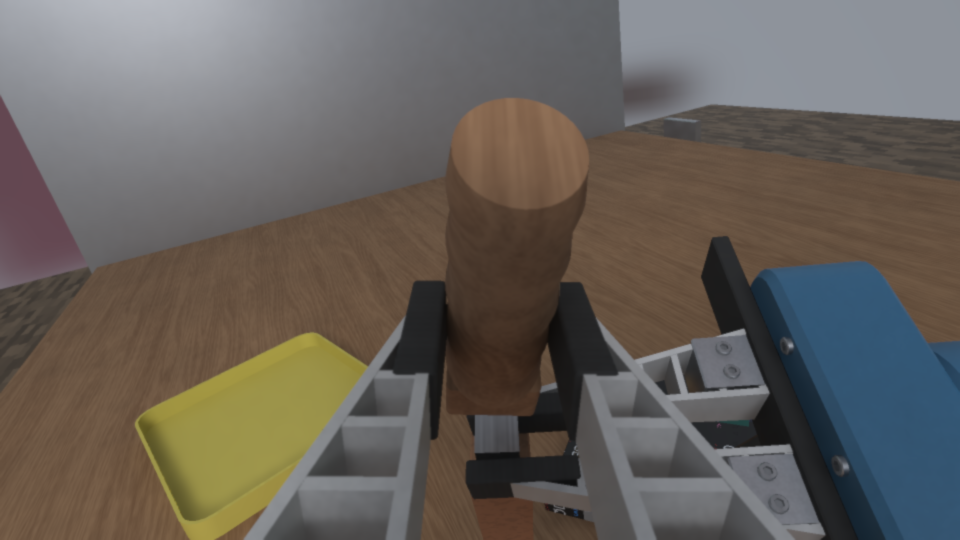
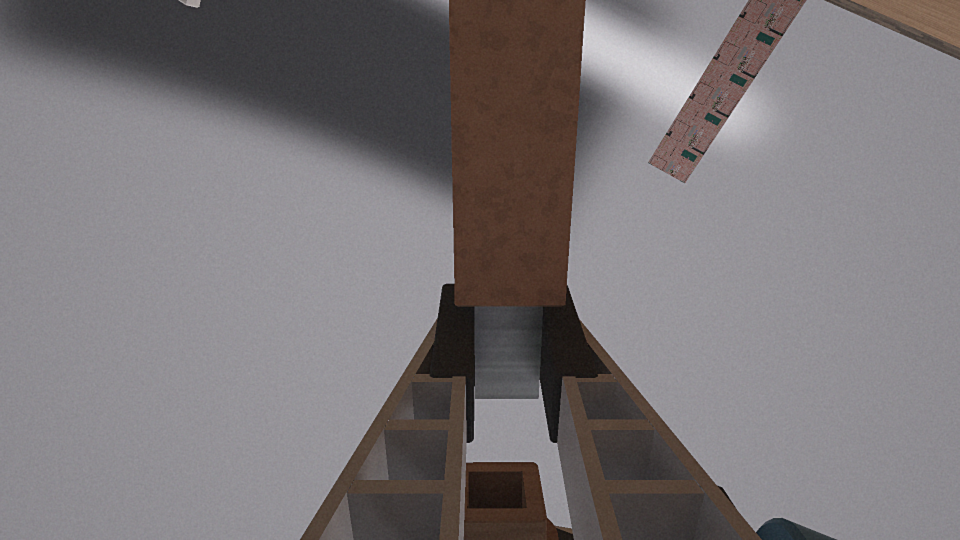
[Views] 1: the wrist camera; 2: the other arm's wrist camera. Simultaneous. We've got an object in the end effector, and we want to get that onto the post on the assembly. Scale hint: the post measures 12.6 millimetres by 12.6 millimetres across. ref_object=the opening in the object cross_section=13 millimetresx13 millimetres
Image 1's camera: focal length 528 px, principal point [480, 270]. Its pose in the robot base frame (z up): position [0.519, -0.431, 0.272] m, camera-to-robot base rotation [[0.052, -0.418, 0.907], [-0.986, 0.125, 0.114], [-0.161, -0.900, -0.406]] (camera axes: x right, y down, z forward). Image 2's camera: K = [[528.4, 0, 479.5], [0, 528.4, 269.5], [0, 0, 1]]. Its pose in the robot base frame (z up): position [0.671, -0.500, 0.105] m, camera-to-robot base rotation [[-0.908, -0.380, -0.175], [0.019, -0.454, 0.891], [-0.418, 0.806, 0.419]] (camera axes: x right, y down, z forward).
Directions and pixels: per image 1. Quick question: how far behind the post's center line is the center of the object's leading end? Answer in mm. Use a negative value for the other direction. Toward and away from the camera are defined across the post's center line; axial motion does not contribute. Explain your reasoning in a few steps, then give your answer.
Image 1: leading end at [489, 375], post at [496, 430]
Image 2: leading end at [496, 488], post at [505, 380]
Let g be the gap along the axis, d the offset away from image 1's camera, and s the offset to the right in image 1
s ≈ 0.2 mm
In image 1 it looks 13.2 mm out along the axis: 0.4 g + 0.91 d = 13.2
In image 2 it looks 24.2 mm out along the axis: 0.83 g - 0.03 d + 0.55 s = 24.2
Solving: g = 29.1 mm, d = 1.7 mm
Answer: +1.7

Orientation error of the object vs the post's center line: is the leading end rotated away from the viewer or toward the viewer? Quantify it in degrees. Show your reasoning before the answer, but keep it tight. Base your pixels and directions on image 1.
Leading end at [489, 375]
50 mm back along its center line: [508, 237]
If it were straight, that would be at [471, 235]
The difference has a component of 4.7 px toward the viewer
At about 4.05 px/mm, that's 4.7 / 4.05 = 1.2 mm
Its rear end leans asin(1.2 / 50) = 1° that way, so its leading end points away from the viewer
Answer: away, 1°

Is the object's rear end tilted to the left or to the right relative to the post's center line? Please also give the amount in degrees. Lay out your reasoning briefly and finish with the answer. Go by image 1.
Leading end at [489, 375]
50 mm back along its center line: [508, 237]
If it were straight, that would be at [471, 235]
The difference has a component of 36.2 px to the right
At about 5.65 px/mm, that's 36.2 / 5.65 = 6.4 mm
Its rear end leans asin(6.4 / 50) = 7° that way, so its leading end points to the left
Answer: right, 7°
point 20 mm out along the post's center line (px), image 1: [492, 398]
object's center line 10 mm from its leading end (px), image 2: [496, 526]
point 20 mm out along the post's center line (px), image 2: [503, 457]
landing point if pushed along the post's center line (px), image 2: [497, 380]
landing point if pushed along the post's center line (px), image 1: [496, 425]

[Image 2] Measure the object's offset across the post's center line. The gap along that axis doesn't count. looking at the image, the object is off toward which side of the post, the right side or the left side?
the left side

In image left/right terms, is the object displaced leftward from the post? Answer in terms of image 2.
Yes
